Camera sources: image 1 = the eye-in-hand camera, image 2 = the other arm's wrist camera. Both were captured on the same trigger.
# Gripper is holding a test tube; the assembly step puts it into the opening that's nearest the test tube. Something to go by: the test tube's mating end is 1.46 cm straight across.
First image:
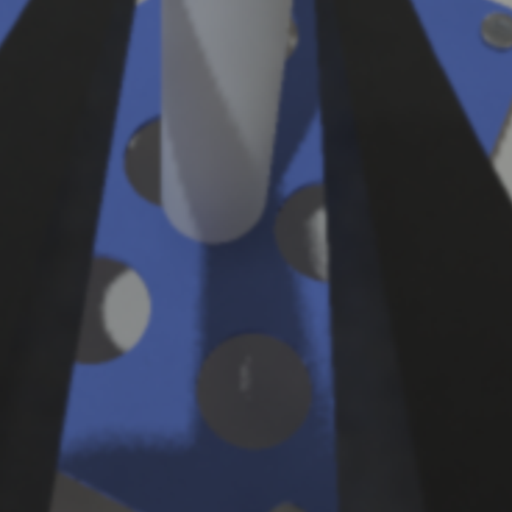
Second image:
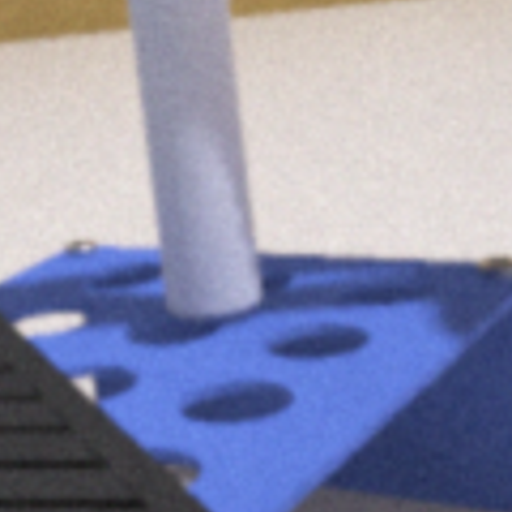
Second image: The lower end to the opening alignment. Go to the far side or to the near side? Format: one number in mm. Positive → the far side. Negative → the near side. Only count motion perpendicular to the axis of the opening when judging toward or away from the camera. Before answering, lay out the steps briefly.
The second image: lower end at (214, 305), opening at (172, 329)
The first image: lower end at (213, 195), opening at (176, 158)
Let g be the gap along the axis, d the offset away from the second image's camera, and s the offset to the right in the second image
s ≈ 6.8 mm
In the second image it looks 2.8 mm out along the axis: 0.95 g + 0.31 d = 2.8
In the first image it looks 5.2 mm across the axis (right is positive): 1.0 d + 0.1 s = 5.2
Solving: g = 1.5 mm, d = 4.5 mm
Answer: -4.5
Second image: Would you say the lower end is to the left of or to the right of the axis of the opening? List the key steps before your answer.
Lower end at (214, 305), opening at (172, 329)
Gap along the axis ≈ 1.5 mm
Pushed straight in, it lands at (215, 315)
Its miss has a component of 44.5 px right
Scale that way ≈ 6.57 px/mm
Offset = 44.5 / 6.57 = 6.8 mm
Answer: Right
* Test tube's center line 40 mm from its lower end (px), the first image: (223, 51)
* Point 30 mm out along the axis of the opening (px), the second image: (147, 135)
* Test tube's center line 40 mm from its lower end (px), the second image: (183, 47)
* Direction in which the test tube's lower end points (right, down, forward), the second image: [0.15, 0.97, 0.21]
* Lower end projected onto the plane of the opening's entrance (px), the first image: (213, 200)
